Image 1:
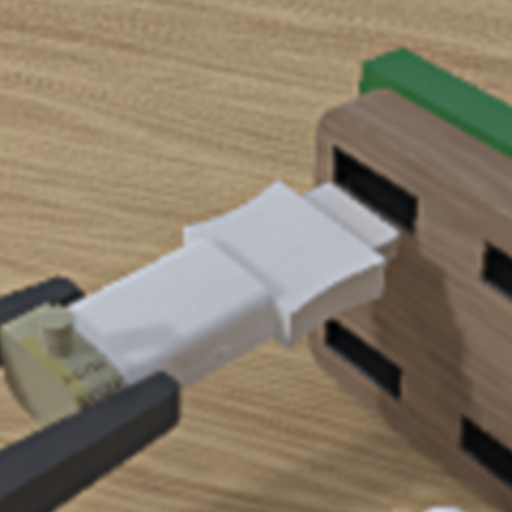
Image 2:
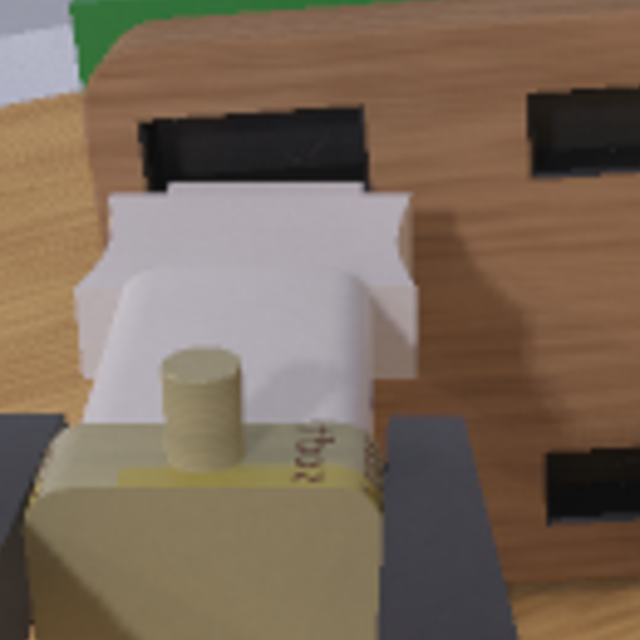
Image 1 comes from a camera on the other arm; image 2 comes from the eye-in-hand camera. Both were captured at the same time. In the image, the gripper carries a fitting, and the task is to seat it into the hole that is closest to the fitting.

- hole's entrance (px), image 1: [373, 190]
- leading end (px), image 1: [363, 218]
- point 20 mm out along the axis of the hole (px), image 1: [294, 226]
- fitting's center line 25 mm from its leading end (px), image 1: [264, 272]
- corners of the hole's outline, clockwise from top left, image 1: [335, 147], [416, 198], [413, 235], [333, 183]
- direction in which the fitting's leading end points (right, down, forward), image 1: [0.77, -0.41, 0.49]
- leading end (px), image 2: [266, 205]
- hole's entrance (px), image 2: [254, 156]
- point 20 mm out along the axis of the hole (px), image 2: [235, 214]
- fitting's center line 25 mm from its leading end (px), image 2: [251, 302]
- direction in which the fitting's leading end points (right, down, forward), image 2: [-0.01, -0.48, 0.88]
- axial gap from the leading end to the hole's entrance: 3 mm
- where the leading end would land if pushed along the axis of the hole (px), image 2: [269, 195]
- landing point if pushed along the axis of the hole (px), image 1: [376, 212]

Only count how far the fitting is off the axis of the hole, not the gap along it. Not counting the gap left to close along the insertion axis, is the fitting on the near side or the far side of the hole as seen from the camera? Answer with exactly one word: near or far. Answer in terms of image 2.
far

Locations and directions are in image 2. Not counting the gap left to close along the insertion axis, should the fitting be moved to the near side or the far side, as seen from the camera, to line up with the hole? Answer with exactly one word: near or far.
near

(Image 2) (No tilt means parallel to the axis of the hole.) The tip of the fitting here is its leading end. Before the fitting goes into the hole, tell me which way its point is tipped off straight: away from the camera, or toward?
Toward

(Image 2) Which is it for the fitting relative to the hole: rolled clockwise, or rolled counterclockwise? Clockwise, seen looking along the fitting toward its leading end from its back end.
clockwise

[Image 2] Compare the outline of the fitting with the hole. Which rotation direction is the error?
Clockwise

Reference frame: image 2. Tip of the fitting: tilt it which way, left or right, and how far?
3° to the right

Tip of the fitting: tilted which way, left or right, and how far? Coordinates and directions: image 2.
3° to the left

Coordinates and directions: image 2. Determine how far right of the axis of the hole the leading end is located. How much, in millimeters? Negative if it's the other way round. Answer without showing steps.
+3

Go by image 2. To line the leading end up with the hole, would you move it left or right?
left

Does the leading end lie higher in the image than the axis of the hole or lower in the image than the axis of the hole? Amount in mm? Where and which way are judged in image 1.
4 mm lower
